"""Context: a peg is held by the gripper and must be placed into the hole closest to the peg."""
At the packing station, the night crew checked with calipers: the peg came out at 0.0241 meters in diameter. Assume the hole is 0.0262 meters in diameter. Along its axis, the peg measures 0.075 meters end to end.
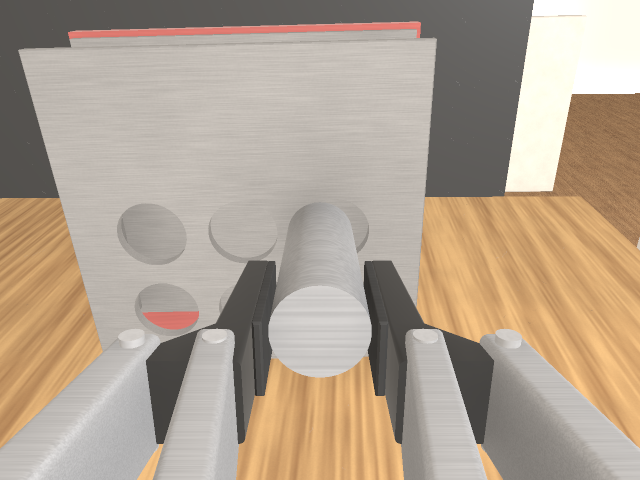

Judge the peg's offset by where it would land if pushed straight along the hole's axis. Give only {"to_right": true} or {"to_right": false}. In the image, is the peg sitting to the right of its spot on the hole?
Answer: {"to_right": false}

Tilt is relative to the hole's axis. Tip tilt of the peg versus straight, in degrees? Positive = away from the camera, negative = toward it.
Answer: +8°

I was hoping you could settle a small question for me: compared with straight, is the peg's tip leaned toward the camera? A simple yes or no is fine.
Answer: No

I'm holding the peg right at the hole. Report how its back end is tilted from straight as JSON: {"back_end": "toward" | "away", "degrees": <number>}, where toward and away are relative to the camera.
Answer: {"back_end": "toward", "degrees": 8}
